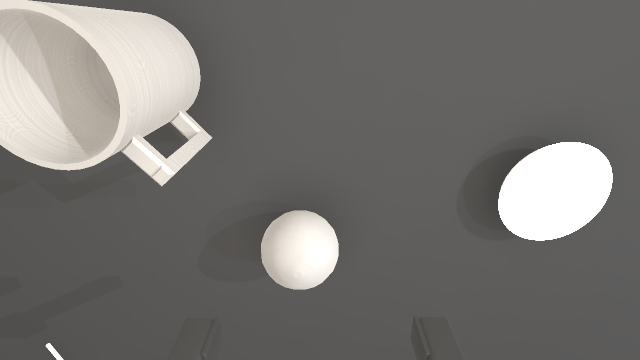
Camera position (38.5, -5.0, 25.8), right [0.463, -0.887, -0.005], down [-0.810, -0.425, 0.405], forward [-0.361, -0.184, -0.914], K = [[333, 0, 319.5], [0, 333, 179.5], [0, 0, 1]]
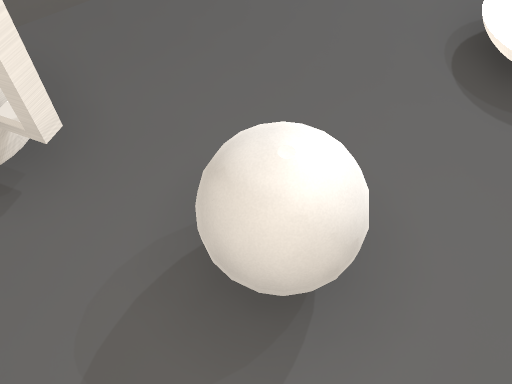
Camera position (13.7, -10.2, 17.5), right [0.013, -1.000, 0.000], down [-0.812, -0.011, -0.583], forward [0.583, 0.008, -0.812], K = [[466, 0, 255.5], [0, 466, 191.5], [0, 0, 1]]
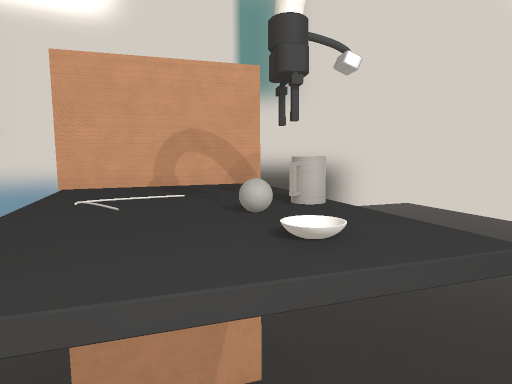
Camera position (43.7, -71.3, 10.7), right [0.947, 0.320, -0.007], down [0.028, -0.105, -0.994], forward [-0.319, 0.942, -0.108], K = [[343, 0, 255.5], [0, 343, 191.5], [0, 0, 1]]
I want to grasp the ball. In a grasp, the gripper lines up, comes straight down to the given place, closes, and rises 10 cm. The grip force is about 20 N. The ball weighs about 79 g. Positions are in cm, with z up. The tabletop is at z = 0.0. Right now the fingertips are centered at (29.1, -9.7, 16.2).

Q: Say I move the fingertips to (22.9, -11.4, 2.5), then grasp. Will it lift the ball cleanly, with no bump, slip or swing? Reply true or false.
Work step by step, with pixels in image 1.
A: Open fingertips: (258, 250) and (346, 249)
Their height above the table: 2.5 cm
Way in: clear.
The fingers overlap it by 3.8 cm from their tips.
Width at the pads: 6.2 cm
Once gripped, the pads press on it head-on.
Weight: about 79 g
Center of mass: (300, 249), 0.5 cm horizontally from the middle of where it's gripped
The pads can hold that.
Answer: true
